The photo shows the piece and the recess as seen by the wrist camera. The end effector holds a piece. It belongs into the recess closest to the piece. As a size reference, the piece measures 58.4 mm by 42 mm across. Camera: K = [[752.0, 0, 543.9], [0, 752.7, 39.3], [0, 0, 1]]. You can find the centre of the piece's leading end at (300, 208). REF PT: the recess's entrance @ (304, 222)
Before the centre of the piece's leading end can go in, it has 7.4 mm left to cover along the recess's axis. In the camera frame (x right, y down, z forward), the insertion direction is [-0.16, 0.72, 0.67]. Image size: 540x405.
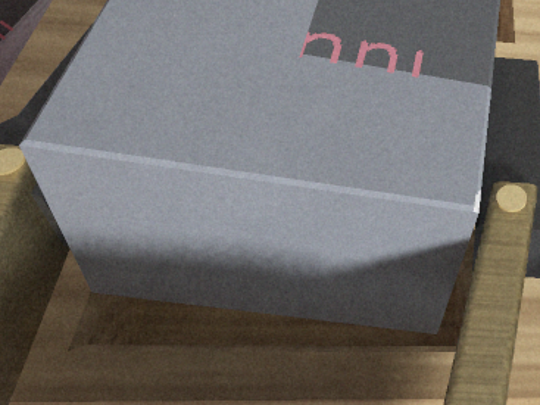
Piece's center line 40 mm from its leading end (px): (299, 81)
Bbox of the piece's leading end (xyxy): [98, 100, 458, 331]
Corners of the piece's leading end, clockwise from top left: (183, 100), (458, 144), (433, 331), (98, 290)
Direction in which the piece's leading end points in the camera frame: [-0.23, 0.65, 0.72]
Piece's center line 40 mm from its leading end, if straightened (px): (286, 64)
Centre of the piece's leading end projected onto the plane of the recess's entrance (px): (302, 229)
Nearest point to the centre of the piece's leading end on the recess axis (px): (302, 201)
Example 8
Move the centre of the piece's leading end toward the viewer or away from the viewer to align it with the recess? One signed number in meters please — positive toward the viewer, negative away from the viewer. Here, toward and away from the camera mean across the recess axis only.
-0.002
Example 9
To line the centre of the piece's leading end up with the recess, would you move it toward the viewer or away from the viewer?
Away
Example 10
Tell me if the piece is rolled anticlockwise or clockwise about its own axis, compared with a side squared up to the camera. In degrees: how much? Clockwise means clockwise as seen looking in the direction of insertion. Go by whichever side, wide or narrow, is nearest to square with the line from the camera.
Clockwise, 14 deg
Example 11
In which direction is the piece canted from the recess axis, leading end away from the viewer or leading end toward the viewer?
Away
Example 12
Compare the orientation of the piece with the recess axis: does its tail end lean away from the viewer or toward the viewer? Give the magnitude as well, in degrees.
Toward, 6 deg
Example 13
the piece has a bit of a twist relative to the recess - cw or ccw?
cw
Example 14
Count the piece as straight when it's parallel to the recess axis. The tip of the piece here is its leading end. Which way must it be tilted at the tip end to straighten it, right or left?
right
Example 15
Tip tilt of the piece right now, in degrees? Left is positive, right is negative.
+2°
